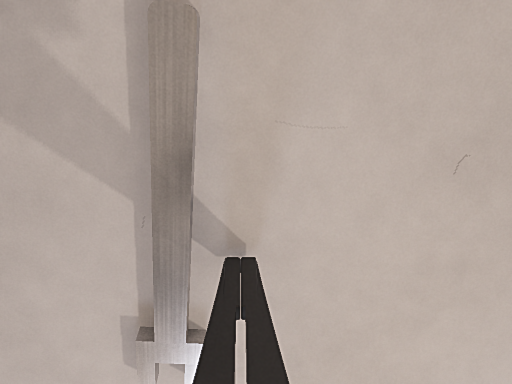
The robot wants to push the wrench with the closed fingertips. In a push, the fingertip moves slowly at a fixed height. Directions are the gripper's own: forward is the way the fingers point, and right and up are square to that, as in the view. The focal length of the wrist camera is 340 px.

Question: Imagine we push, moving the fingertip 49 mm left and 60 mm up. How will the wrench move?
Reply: It slides, and turns counterclockwise by about 20° (seen from above).

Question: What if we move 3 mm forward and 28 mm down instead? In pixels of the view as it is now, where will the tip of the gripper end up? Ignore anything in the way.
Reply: [240, 306]

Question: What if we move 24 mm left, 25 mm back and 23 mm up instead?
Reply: [168, 255]
